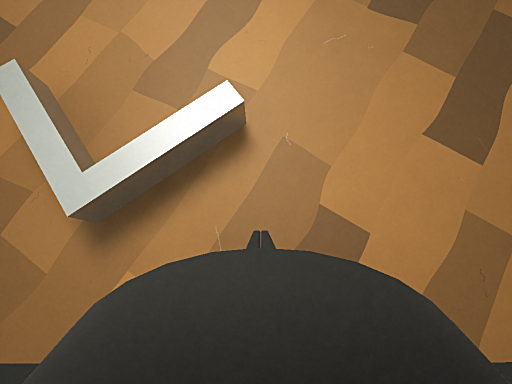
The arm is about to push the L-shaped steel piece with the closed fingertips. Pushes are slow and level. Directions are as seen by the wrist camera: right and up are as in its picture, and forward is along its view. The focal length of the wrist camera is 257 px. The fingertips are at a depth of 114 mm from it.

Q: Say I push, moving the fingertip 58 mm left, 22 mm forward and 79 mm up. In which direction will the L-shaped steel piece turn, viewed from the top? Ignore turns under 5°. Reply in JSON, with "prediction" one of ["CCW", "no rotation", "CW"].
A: {"prediction": "CCW"}

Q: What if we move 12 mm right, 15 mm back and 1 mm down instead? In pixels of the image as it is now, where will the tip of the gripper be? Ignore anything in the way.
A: (291, 253)

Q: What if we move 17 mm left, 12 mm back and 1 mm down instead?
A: (218, 251)

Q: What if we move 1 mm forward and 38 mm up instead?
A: (260, 157)

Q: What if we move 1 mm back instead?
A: (260, 242)

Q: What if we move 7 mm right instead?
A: (277, 241)
